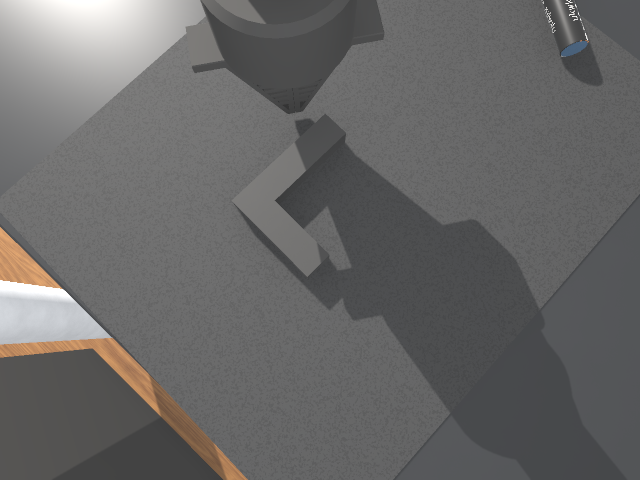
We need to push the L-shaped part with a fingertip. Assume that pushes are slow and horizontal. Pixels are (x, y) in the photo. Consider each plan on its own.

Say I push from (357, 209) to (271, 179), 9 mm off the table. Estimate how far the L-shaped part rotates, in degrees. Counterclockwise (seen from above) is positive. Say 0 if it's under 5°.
15

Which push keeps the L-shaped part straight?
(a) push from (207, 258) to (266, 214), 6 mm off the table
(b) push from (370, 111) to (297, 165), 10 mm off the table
(a)

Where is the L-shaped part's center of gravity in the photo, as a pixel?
(290, 195)

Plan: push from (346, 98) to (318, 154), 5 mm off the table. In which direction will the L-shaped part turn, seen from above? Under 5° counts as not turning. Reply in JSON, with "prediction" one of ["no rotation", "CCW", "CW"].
{"prediction": "no rotation"}

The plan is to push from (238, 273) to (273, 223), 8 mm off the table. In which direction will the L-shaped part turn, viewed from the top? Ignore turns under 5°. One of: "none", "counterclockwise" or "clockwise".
none

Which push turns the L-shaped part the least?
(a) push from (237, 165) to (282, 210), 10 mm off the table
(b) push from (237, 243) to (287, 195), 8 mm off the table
(b)
